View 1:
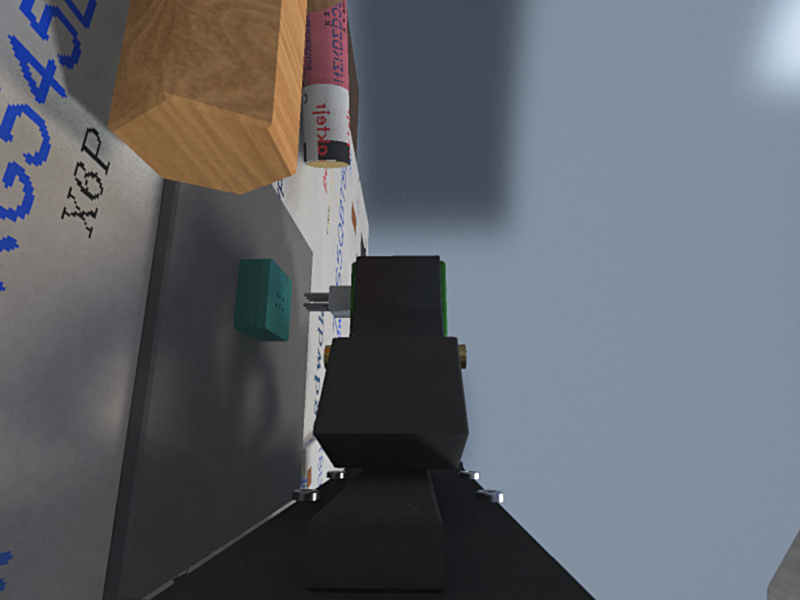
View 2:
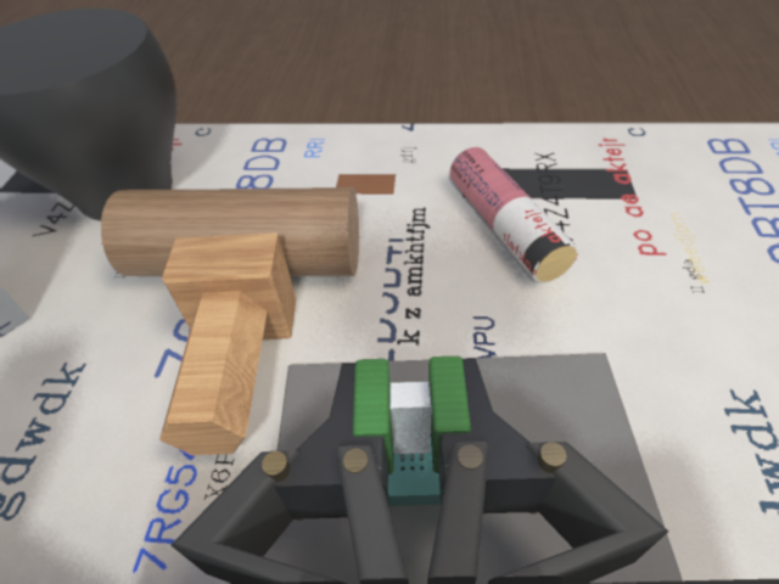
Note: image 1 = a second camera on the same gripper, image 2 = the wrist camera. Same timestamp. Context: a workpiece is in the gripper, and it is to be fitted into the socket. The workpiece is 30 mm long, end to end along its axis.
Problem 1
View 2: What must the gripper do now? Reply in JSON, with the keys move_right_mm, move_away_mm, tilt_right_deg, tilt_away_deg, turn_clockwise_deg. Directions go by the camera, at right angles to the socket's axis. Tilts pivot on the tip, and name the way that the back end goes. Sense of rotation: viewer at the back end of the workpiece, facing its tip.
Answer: {"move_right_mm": 0.0, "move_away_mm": 0.0, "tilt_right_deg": 0, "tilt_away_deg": 0, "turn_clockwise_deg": 0}
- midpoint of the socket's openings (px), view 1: (280, 302)
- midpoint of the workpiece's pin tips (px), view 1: (306, 302)
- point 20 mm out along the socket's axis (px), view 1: (360, 301)
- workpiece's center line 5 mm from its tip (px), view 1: (326, 302)
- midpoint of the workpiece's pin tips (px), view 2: (412, 452)
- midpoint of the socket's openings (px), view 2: (412, 463)
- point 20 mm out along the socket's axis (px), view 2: (411, 428)
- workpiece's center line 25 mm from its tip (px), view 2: (410, 404)
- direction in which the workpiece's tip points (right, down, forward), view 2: [0.04, 0.66, 0.75]
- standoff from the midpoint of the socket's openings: 6.6 mm
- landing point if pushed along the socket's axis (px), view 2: (412, 463)
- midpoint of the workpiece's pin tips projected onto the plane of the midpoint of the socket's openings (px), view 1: (280, 302)
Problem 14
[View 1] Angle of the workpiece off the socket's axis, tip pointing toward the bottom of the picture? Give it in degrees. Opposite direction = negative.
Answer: 0
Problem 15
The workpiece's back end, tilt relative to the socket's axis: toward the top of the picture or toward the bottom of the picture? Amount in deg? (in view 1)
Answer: 0 degrees
